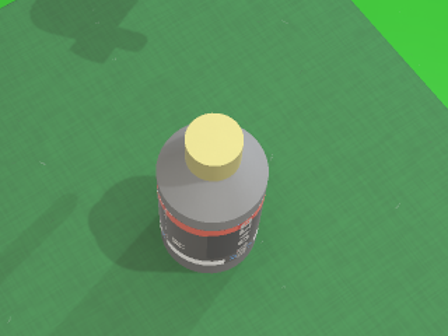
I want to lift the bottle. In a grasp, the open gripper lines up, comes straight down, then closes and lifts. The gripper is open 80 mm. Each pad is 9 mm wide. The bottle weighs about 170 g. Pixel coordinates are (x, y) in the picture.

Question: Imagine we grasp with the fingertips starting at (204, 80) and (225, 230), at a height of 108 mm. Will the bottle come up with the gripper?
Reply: Yes.
